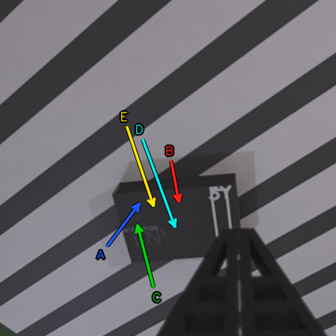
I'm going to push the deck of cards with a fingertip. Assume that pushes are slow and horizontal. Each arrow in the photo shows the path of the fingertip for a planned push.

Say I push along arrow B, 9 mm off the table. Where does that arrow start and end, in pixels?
From [171, 161] to [178, 201]

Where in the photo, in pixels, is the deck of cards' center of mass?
[182, 219]

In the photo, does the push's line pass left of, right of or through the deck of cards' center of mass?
Through it

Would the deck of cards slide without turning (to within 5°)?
Yes.
